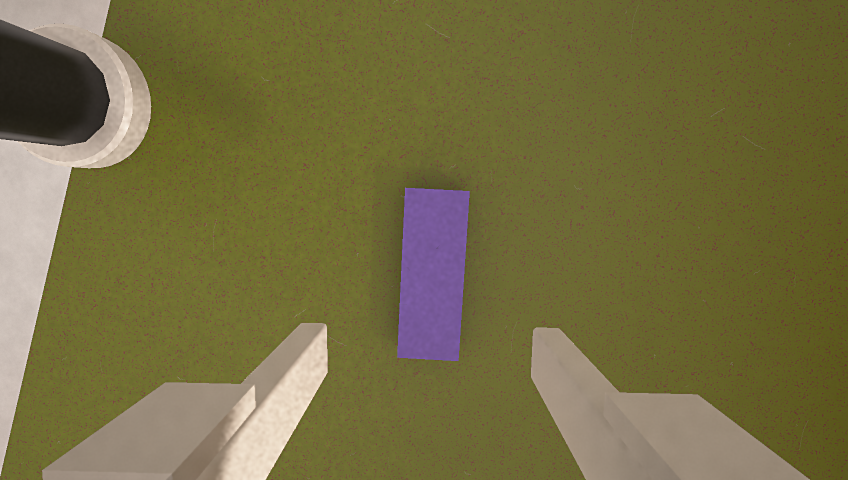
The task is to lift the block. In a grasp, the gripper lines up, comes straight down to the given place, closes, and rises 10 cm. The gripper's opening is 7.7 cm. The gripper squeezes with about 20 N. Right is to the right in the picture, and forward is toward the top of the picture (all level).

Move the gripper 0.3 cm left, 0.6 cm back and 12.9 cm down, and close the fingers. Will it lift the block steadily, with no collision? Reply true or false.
true
